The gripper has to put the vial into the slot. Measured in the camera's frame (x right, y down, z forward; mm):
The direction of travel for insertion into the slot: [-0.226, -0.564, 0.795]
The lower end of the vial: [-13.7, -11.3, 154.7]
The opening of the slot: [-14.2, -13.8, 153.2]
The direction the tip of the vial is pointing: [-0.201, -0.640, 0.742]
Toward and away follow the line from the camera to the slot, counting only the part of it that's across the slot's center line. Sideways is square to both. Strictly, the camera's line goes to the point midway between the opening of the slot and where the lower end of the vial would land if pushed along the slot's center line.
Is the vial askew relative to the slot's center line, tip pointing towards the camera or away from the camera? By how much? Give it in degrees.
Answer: Towards, 5°
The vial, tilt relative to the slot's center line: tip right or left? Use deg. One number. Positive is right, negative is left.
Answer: 2
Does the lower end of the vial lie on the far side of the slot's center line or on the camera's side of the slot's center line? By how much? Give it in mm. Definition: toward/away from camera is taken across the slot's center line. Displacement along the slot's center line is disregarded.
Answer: Far side, 2.9 mm
